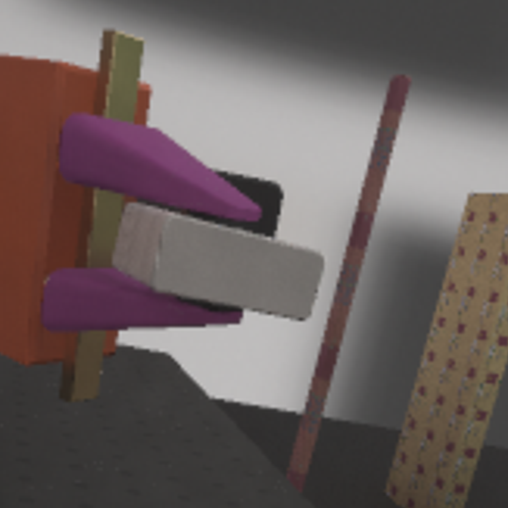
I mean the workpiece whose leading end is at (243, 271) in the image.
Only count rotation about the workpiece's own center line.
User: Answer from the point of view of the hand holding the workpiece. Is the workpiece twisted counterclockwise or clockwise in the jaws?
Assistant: Counterclockwise
